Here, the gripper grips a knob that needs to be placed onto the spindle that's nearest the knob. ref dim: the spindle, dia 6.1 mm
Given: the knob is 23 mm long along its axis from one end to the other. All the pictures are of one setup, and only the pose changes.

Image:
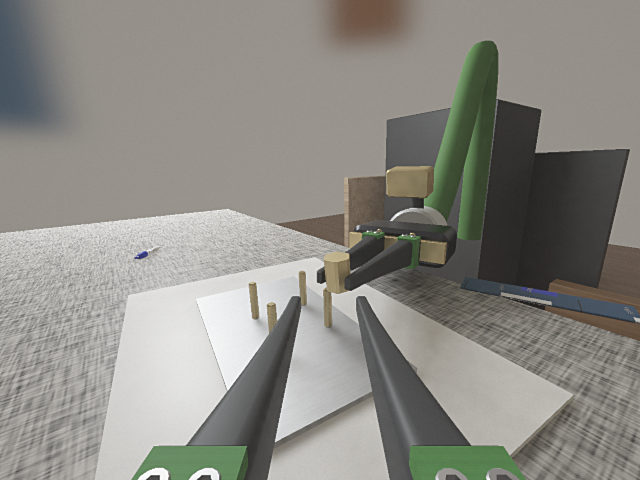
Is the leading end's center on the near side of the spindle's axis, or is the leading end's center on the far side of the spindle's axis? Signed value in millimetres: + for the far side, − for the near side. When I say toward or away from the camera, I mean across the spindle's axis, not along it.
-4.4
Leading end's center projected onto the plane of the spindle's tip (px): (339, 290)

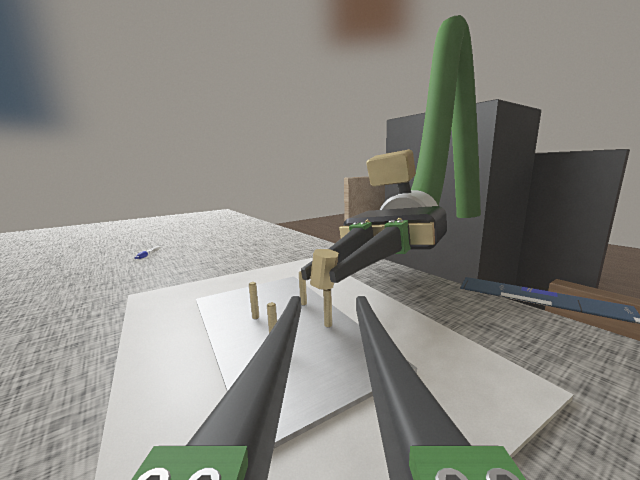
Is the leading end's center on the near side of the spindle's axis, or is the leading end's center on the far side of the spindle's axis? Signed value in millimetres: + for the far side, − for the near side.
-0.7
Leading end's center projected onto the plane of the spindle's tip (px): (322, 289)

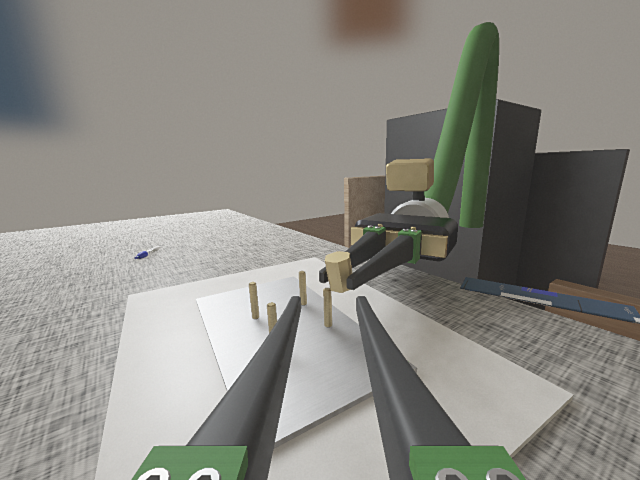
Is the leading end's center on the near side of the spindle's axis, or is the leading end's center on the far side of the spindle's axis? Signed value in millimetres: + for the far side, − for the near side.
-0.6
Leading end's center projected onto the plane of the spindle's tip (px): (342, 288)

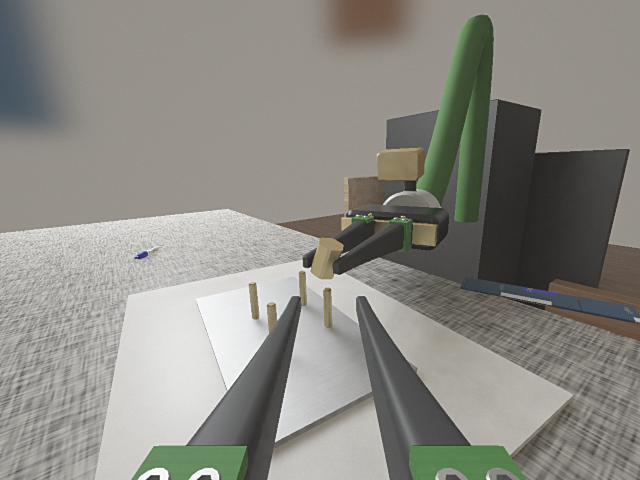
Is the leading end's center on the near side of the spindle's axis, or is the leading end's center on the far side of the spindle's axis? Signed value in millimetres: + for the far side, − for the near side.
0.5
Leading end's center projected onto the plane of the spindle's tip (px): (322, 288)

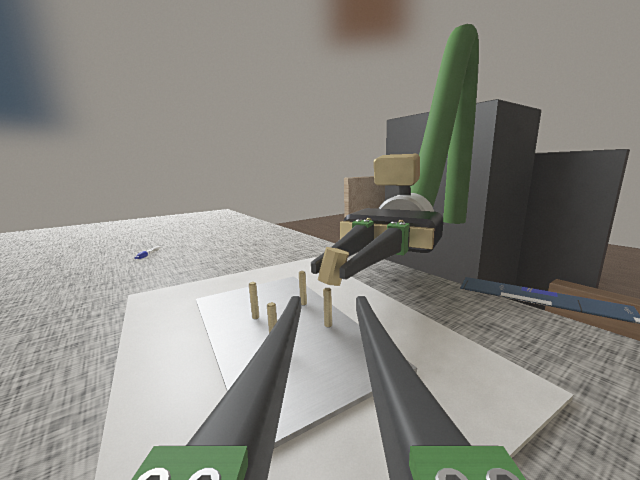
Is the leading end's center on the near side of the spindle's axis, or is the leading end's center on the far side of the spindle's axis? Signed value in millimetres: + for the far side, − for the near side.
1.7
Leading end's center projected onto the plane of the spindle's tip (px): (329, 287)

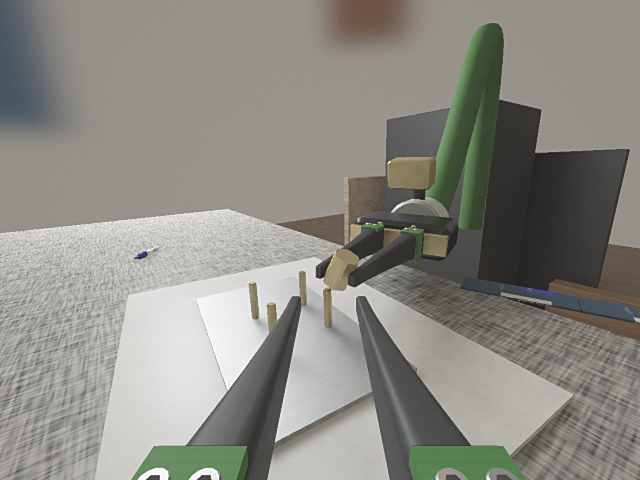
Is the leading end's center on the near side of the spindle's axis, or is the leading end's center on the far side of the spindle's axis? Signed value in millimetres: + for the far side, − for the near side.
-2.8
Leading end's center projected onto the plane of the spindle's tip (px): (334, 290)

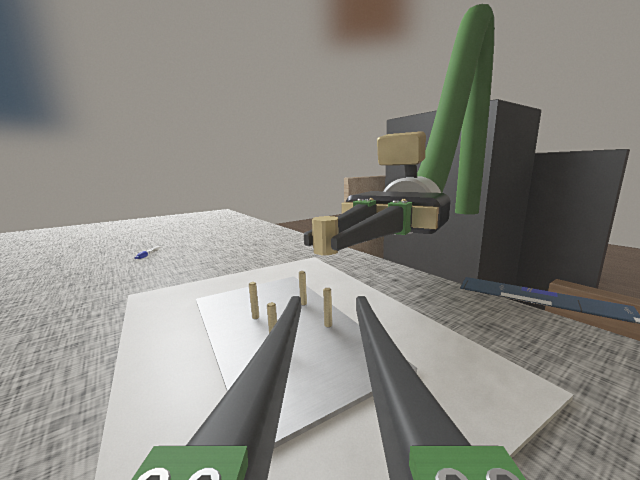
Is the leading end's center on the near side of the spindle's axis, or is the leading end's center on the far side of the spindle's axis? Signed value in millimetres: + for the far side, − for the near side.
0.0
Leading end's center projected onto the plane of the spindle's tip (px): (327, 288)

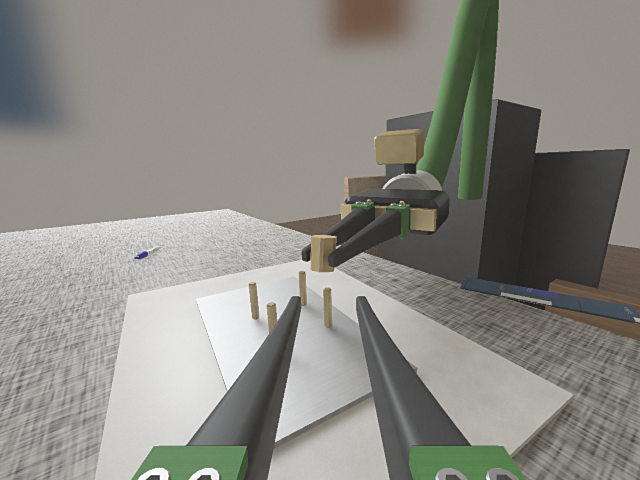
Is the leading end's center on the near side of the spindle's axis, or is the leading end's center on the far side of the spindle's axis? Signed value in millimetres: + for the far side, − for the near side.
0.3
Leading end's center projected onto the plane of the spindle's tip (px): (323, 288)
